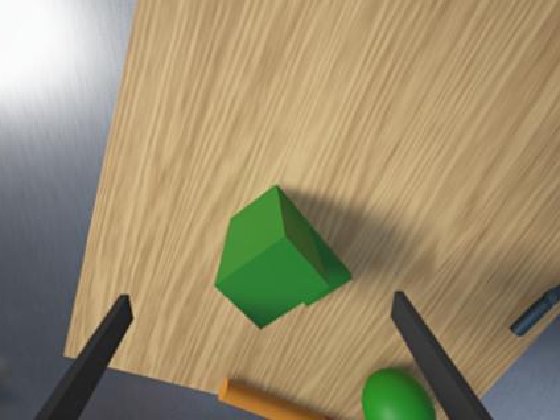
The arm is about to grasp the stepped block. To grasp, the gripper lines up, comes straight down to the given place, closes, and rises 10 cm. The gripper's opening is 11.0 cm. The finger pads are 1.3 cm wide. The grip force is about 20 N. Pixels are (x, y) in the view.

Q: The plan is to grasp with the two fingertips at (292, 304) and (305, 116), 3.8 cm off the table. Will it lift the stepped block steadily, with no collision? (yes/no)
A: no
